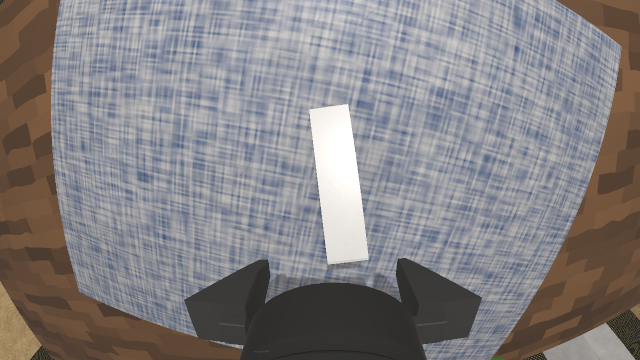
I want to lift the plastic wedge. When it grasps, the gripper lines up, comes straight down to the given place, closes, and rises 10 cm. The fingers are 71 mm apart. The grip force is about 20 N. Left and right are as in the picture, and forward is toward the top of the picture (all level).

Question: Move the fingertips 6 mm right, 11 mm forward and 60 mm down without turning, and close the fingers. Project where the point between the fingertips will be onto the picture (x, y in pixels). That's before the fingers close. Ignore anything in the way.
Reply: (340, 205)

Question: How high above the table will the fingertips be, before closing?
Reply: 26 mm

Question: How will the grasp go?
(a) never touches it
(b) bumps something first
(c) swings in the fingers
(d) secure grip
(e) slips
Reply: d
